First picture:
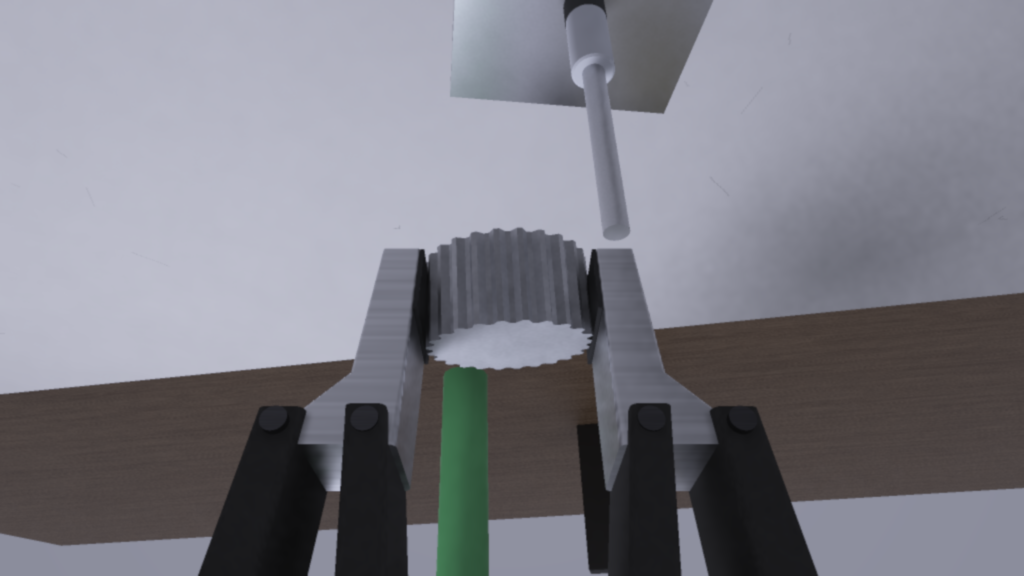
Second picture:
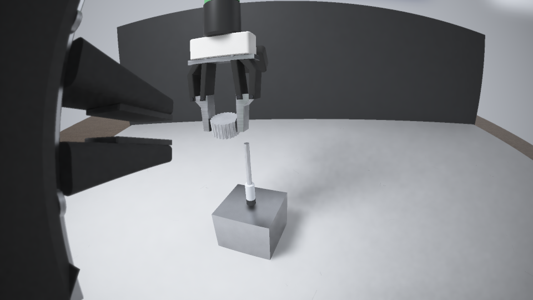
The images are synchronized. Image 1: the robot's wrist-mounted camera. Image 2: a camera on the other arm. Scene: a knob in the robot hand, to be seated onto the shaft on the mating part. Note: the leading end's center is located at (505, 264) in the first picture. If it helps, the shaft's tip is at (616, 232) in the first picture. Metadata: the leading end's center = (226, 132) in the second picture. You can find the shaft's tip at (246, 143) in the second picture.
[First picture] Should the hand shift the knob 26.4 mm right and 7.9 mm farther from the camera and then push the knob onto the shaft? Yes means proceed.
No. Swing the knob's back end 10 degrees closer to the camera, pivoting on its leading end. Then make that move, and guide it straight on.
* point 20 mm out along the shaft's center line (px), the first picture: (626, 303)
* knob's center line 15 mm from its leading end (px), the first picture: (509, 328)
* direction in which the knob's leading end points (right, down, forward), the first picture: [-0.05, -0.93, 0.37]
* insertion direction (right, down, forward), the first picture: [-0.02, -0.85, 0.52]
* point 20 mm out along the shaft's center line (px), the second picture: (245, 127)
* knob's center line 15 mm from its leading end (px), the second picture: (224, 121)
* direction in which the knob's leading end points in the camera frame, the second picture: [0.04, 0.83, 0.55]
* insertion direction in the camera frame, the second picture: [0.03, 0.91, 0.40]
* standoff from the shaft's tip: 11.8 mm
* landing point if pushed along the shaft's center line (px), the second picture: (227, 140)
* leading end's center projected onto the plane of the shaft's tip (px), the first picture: (504, 223)
